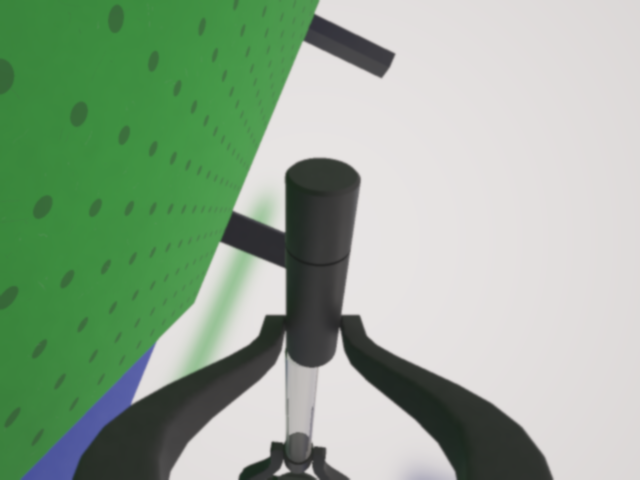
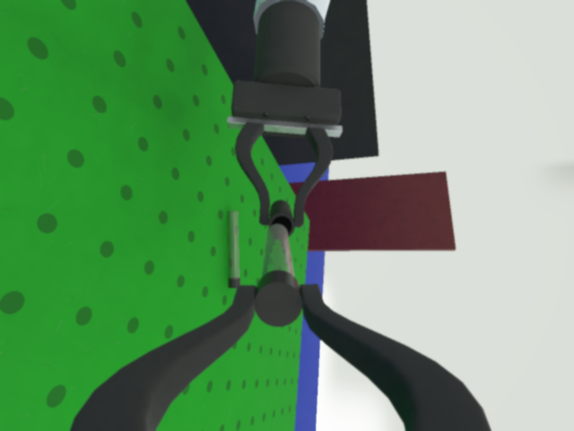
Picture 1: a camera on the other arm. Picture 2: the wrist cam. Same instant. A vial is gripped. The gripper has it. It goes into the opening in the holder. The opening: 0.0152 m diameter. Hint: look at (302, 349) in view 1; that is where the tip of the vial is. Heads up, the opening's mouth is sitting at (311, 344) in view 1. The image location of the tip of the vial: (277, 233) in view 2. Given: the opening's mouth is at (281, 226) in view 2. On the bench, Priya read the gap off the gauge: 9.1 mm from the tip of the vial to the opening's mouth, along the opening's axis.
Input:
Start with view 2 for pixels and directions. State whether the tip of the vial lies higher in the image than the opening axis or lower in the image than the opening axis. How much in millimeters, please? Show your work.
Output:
Leading end at (277, 233), opening at (281, 226)
Gap along the axis ≈ 9.1 mm
Pushed straight in, it lands at (277, 231)
Its miss has a component of 4.9 px down in the image
Scale that way ≈ 1.34 px/mm
Offset = 4.9 / 1.34 = 3.7 mm
Final answer: 3.7 mm lower
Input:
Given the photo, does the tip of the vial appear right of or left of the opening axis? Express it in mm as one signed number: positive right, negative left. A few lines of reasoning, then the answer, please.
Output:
Leading end at (277, 233), opening at (281, 226)
Gap along the axis ≈ 9.1 mm
Pushed straight in, it lands at (277, 231)
Its miss has a component of 4.6 px left
Scale that way ≈ 1.37 px/mm
Offset = 4.6 / 1.37 = 3.4 mm
Final answer: -3.4
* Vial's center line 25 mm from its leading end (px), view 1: (301, 382)
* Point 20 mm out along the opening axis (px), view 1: (309, 373)
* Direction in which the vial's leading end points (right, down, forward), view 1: [0.04, -0.78, -0.63]
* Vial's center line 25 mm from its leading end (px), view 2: (277, 243)
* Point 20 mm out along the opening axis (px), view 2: (282, 232)
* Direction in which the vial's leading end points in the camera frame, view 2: [-0.01, -0.18, 0.98]
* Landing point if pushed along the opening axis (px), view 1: (303, 335)
